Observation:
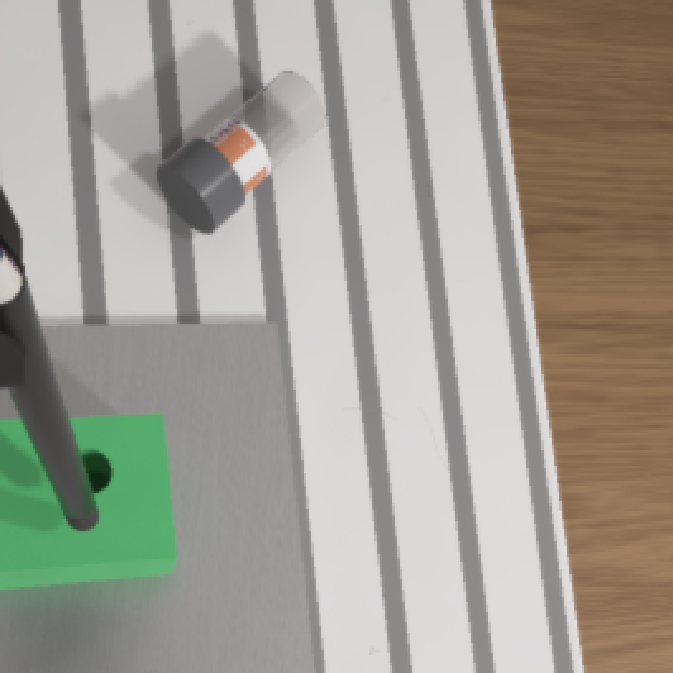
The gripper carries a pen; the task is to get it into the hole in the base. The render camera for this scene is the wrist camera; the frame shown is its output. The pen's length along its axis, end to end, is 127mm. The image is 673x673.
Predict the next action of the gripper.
Swing the pen's upper end 2° right and 5° down in the image, pivoting on its bottom. Move the pen 1.4 cm up in the image. Then push it straight in.
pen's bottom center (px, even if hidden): (83, 517)
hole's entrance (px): (87, 471)
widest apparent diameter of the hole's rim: 50 px
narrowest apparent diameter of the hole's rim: 46 px
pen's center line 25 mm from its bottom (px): (72, 487)
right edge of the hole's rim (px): (112, 473)
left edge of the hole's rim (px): (62, 470)
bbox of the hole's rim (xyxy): [62, 448, 112, 495]
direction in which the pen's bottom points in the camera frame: [-0.21, 0.23, 0.95]
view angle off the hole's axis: 13°
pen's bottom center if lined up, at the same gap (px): (85, 463)
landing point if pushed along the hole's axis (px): (85, 523)
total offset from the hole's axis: 1.4 cm
